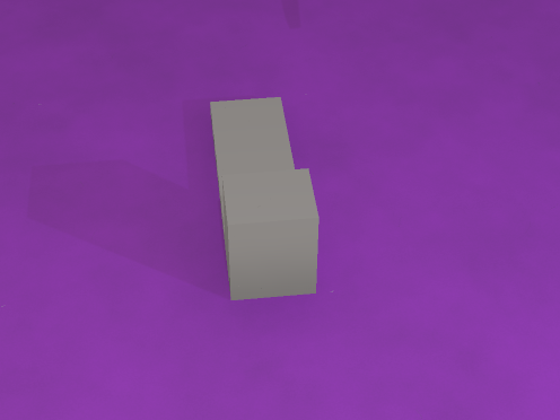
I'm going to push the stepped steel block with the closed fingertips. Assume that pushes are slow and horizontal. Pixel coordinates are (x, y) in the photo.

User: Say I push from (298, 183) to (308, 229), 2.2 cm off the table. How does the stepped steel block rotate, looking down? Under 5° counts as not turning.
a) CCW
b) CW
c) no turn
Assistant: b
